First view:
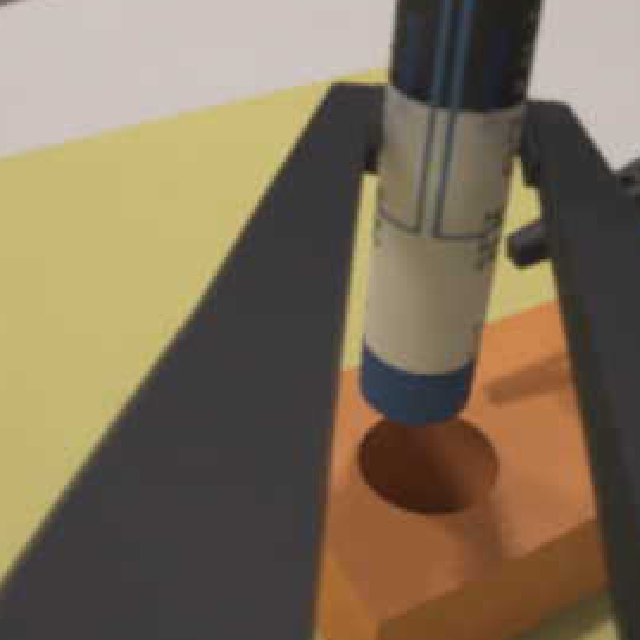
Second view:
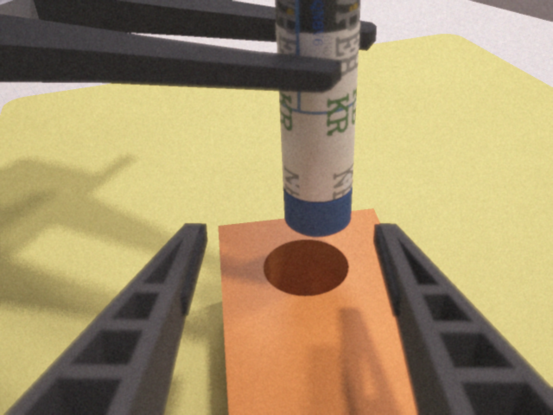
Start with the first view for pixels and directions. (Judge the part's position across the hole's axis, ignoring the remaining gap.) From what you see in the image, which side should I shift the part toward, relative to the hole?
The right

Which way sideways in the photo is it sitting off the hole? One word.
left

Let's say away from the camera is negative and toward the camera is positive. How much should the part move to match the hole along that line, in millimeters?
+1.8 mm

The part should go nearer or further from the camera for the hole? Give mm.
Nearer, 1.8 mm.

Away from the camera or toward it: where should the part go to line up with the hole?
Toward it
